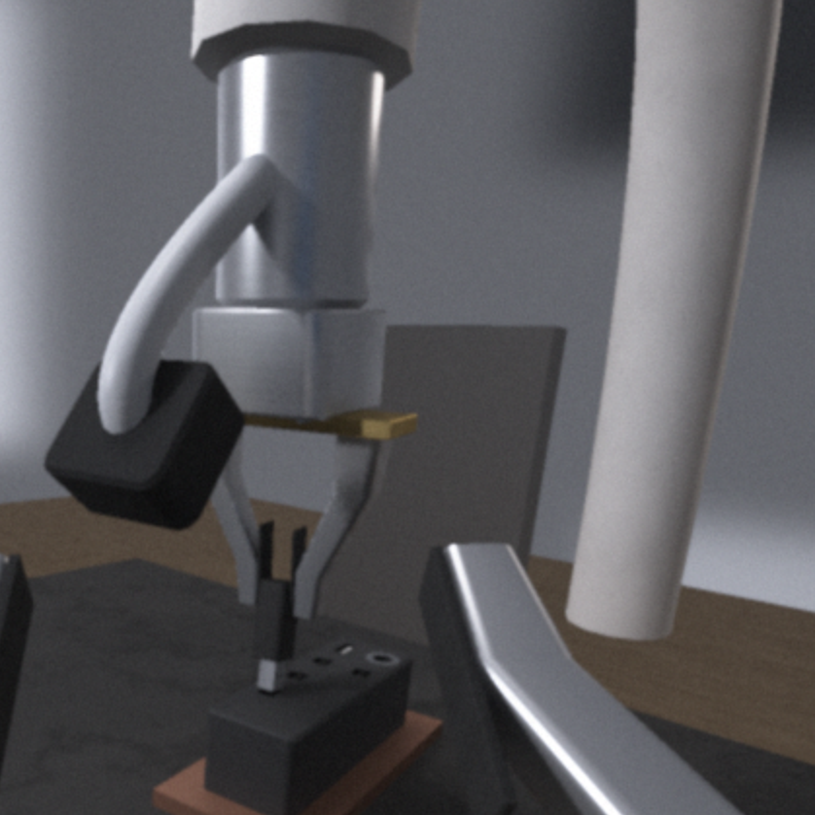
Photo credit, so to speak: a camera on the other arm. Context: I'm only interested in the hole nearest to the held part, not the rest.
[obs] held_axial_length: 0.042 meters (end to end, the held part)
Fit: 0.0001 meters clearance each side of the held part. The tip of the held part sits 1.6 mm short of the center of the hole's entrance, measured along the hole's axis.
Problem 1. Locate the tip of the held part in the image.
(269, 687)
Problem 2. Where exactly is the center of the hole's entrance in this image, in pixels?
(269, 691)
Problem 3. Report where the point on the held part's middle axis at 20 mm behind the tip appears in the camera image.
(274, 636)
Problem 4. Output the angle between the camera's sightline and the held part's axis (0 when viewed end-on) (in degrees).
76
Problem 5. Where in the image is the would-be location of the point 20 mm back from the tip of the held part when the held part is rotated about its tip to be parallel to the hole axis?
(273, 638)
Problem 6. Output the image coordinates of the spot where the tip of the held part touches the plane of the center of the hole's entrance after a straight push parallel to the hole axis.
(269, 691)
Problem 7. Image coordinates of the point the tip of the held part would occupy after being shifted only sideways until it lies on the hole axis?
(269, 687)
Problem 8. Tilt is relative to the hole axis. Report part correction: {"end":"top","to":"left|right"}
{"end":"top","to":"left"}
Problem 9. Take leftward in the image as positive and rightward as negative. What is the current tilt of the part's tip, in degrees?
2°
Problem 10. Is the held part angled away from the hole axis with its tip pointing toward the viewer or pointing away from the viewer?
Toward
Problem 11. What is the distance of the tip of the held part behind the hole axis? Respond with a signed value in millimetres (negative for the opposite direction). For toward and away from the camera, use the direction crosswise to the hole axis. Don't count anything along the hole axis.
0.0
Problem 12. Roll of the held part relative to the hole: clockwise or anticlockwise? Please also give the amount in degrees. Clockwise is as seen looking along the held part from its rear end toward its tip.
Can't tell exactly from this view: probably between 22° clockwise and 22° anticlockwise. I'd look again from closer, or from another side.
